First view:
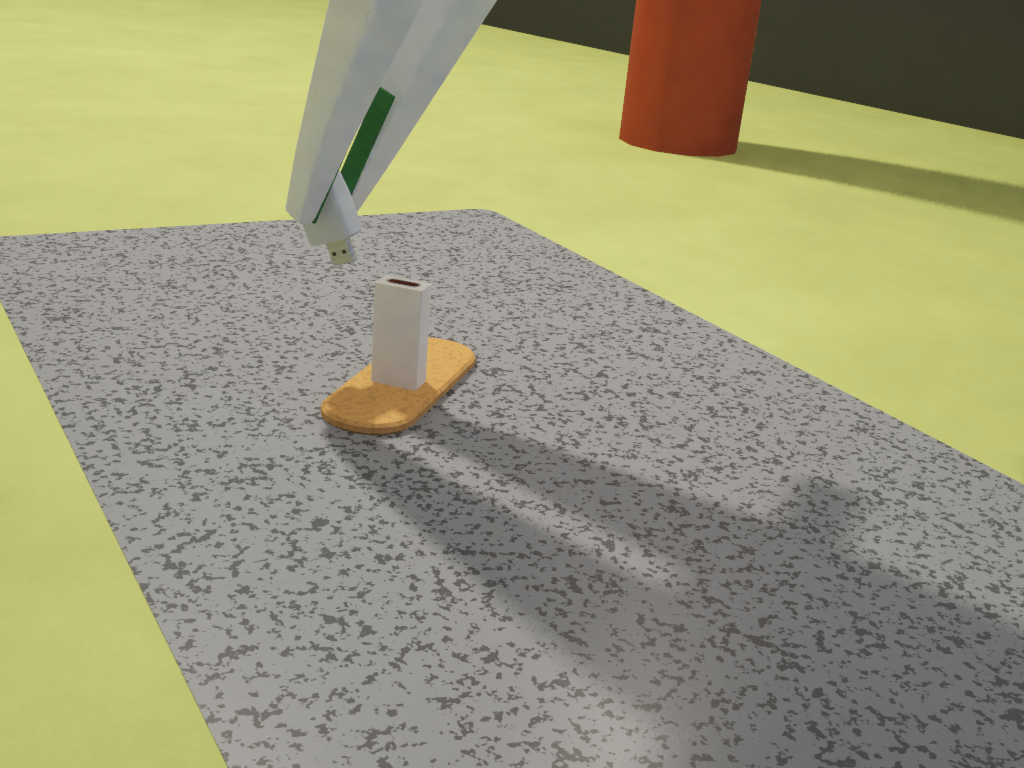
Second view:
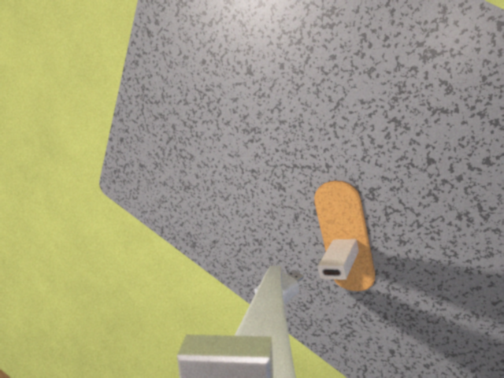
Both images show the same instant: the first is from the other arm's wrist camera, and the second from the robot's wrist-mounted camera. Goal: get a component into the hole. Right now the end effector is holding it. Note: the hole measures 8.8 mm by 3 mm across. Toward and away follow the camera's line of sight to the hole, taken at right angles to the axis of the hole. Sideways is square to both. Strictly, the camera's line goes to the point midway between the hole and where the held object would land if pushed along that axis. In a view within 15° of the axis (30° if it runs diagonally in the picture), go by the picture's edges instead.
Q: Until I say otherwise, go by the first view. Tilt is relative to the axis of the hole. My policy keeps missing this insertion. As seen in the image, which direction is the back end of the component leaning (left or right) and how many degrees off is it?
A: Left, 22 degrees

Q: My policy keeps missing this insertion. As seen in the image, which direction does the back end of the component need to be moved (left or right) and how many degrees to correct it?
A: Right, 22 degrees

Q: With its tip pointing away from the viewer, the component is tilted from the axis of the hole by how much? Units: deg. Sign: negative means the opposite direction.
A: -8

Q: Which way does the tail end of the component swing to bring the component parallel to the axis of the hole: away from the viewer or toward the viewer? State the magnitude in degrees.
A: 8° toward

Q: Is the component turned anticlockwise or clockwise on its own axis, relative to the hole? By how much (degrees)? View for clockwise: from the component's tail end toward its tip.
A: 11° clockwise

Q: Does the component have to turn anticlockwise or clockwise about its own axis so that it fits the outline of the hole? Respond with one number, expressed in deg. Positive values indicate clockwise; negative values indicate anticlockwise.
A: -11

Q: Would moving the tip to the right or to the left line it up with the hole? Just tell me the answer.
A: Right

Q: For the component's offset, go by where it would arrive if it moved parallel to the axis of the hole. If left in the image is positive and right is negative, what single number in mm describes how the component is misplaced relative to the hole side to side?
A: +16 mm

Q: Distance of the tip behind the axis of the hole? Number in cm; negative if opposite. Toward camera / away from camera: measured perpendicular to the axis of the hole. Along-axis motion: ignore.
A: 0.7
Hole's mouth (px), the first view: (403, 282)
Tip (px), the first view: (346, 262)
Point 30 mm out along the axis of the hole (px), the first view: (409, 173)
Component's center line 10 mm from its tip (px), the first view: (333, 228)
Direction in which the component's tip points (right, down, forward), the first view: [0.31, 0.91, 0.28]
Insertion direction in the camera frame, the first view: [-0.09, 0.92, 0.38]
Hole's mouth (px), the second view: (331, 272)
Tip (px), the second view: (298, 273)
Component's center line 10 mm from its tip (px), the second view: (284, 283)
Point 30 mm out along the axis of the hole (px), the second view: (312, 308)
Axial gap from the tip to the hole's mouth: 0.3 cm
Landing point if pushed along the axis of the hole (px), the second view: (299, 271)
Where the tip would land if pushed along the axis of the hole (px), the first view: (345, 271)
